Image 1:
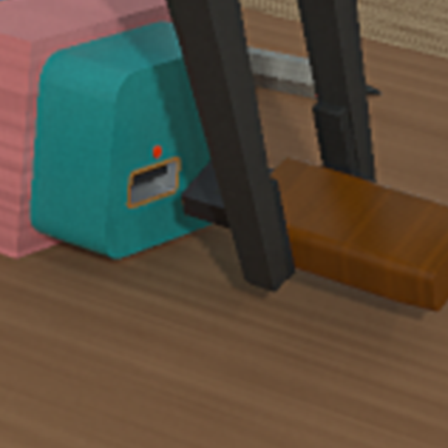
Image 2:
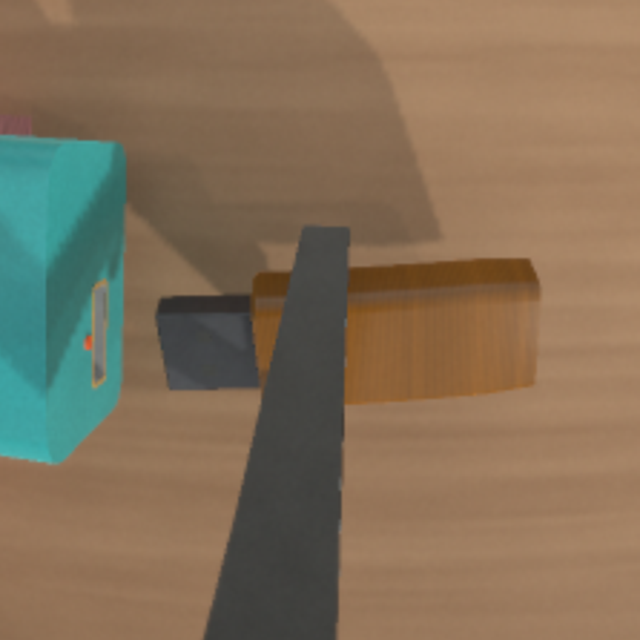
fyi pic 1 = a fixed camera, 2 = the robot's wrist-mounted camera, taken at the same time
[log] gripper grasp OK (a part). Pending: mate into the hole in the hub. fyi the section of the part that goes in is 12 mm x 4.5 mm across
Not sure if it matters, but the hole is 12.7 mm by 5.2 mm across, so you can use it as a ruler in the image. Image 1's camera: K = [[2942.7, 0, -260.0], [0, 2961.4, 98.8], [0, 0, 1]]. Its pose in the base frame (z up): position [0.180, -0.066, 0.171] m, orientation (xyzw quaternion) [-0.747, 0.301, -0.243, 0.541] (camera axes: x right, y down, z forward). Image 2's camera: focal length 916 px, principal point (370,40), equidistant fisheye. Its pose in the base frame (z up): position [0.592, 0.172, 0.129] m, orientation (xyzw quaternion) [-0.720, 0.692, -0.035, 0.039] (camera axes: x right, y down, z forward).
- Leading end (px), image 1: (200,182)
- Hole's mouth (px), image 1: (153,182)
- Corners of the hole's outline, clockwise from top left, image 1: (131,175), (177,159), (175,189), (129,205)
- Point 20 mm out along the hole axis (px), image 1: (252,213)
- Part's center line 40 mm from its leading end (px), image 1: (421,252)
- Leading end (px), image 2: (164,344)
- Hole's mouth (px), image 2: (99,333)
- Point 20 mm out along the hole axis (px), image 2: (250,346)
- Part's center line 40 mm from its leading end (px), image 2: (481,327)
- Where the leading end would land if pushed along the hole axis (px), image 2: (93,337)
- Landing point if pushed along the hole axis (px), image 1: (154,168)
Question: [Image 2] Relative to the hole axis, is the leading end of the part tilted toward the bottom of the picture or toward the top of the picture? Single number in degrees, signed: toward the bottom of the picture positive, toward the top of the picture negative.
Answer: 6.0
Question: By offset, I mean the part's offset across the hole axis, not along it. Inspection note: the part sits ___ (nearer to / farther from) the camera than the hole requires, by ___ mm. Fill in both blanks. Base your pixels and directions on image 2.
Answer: Nearer to, 2.4 mm
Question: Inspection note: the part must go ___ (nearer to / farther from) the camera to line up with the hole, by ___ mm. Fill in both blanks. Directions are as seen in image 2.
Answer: Farther from, 2.4 mm
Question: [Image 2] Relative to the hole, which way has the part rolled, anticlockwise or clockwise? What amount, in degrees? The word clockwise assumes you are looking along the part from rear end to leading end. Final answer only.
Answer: Anticlockwise, 24.1°
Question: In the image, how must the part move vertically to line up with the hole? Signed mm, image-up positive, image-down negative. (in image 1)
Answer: -2.3 mm
